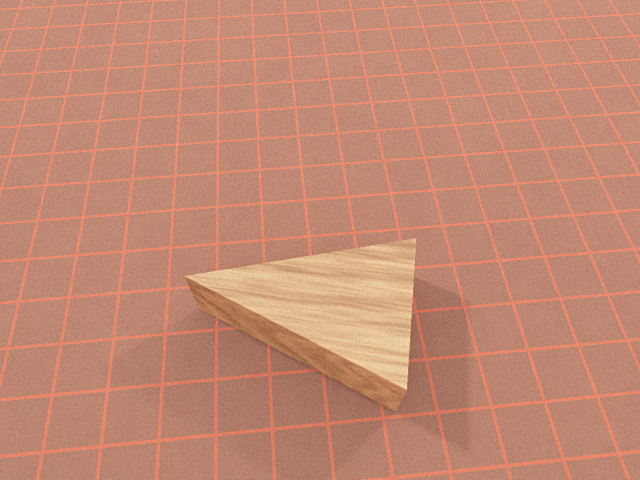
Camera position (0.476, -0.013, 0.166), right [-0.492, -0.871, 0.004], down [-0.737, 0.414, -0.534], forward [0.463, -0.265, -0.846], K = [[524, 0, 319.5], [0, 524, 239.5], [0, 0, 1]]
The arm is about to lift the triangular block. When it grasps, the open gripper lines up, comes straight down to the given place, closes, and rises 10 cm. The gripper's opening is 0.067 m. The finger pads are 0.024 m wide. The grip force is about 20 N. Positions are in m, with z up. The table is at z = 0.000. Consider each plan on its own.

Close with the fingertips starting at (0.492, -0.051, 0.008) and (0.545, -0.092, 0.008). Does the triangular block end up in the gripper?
Yes

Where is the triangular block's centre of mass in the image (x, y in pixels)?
(333, 312)

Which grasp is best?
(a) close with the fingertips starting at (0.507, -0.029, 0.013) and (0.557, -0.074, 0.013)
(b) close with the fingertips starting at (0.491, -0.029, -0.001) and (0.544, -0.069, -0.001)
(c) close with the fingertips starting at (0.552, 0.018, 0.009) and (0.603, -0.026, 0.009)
(a)

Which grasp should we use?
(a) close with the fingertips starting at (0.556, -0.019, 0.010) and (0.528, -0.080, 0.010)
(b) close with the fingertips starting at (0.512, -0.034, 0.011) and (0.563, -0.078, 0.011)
(b)

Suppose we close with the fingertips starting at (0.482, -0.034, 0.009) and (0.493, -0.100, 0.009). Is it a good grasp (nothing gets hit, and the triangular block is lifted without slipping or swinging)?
No

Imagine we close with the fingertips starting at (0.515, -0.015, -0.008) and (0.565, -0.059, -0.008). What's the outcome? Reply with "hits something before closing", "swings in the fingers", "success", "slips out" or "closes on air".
hits something before closing
